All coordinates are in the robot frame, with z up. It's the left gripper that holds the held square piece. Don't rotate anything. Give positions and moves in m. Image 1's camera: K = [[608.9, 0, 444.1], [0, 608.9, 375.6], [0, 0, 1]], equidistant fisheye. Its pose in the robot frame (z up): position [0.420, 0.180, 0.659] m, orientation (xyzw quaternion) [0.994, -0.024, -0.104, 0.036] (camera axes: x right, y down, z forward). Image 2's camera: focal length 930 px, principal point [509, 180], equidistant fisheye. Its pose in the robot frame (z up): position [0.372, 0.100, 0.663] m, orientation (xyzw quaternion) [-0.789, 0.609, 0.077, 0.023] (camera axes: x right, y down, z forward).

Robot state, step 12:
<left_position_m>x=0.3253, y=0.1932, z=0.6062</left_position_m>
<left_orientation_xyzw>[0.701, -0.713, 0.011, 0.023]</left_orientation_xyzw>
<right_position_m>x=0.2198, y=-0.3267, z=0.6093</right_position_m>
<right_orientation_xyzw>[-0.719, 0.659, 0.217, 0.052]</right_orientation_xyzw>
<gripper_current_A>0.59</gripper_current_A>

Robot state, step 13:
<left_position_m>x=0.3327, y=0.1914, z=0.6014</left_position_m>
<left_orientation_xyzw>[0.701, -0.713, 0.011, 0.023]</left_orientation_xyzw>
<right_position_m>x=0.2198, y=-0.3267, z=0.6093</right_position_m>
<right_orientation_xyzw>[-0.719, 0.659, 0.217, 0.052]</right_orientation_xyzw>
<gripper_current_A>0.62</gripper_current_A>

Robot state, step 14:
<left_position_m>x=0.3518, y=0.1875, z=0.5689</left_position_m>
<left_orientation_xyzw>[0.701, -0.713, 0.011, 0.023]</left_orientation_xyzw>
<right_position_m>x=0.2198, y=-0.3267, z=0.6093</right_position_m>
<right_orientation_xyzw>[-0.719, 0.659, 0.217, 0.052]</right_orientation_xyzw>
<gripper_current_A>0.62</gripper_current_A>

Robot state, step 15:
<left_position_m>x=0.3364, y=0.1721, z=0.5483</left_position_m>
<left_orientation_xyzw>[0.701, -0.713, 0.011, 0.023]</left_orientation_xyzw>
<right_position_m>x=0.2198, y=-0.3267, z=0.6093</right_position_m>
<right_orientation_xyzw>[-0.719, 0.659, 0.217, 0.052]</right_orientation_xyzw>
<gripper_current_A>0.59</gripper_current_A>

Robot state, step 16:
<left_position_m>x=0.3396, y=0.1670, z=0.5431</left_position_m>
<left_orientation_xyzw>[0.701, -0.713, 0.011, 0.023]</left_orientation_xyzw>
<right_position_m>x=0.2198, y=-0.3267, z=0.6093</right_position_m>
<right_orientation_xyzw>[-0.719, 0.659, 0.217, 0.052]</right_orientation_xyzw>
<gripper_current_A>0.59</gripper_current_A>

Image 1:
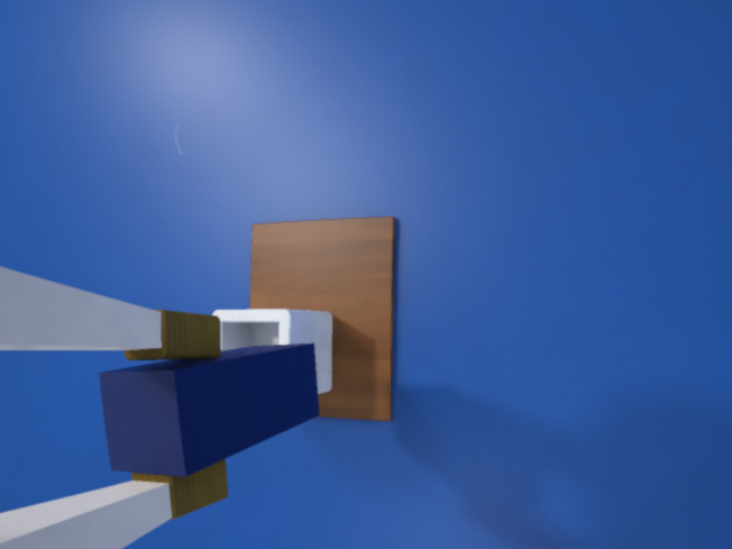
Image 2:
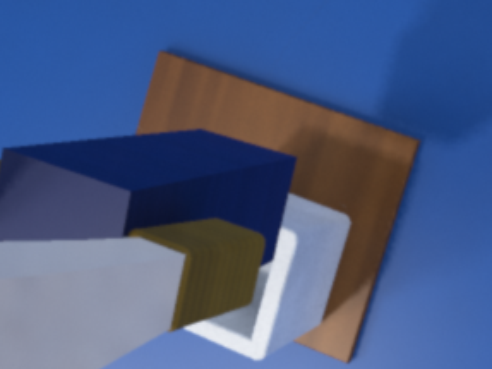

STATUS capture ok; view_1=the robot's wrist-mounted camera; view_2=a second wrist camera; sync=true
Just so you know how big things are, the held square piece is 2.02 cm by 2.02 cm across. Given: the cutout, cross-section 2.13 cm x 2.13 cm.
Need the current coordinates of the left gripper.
x=0.3396, y=0.1670, z=0.5431
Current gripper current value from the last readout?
0.59 A
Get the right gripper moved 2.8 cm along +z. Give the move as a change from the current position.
x=0.0000, y=0.0000, z=0.0280
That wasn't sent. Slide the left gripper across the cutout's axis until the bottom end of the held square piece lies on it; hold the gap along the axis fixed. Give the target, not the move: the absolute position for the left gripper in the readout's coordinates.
x=0.3189, y=0.1744, z=0.5431
